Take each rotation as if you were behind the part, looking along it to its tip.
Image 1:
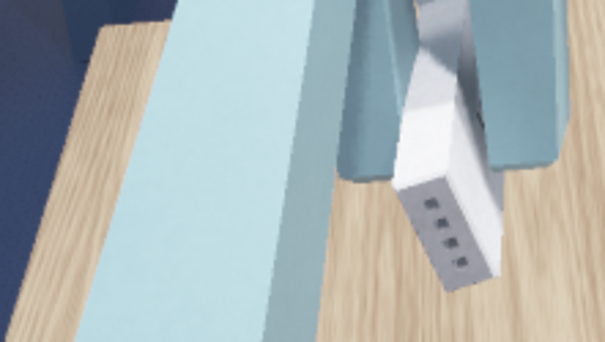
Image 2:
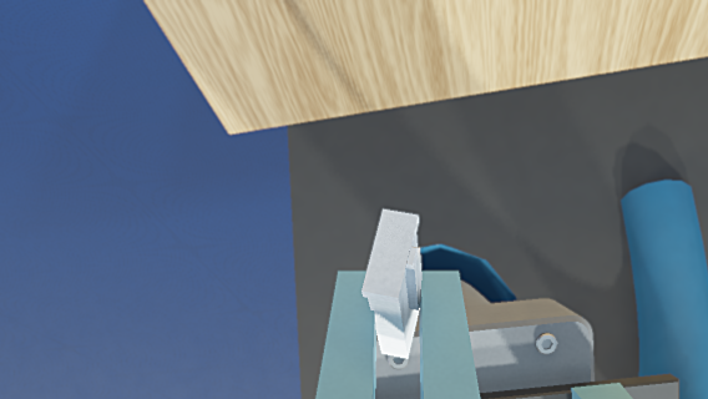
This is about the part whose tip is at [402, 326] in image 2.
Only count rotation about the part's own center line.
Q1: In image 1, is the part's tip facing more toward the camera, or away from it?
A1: toward
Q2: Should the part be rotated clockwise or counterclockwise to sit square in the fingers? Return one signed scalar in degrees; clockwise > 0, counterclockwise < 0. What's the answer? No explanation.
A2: -12.6
